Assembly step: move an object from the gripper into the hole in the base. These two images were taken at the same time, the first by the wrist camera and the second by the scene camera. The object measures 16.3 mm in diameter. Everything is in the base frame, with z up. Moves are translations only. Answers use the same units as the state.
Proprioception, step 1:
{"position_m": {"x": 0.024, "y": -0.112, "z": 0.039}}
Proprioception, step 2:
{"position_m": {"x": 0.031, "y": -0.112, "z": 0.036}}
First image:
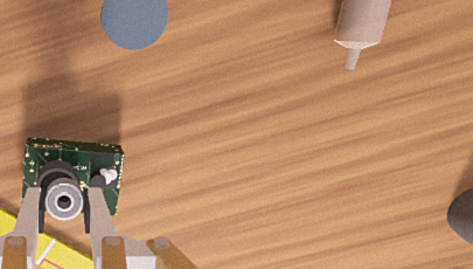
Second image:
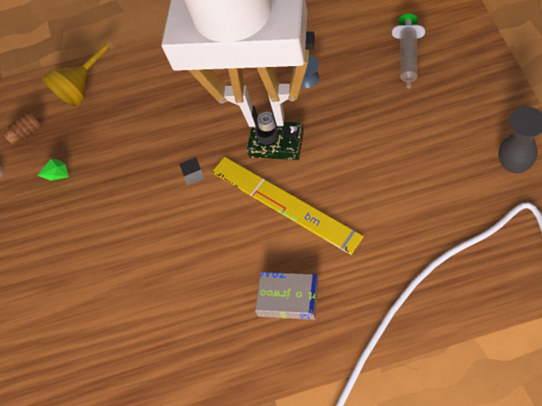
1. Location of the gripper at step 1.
{"x": 0.024, "y": -0.112, "z": 0.039}
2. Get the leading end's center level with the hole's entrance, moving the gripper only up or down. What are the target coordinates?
{"x": 0.031, "y": -0.112, "z": 0.027}
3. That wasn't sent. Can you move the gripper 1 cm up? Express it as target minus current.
{"x": 0.000, "y": 0.000, "z": 0.010}
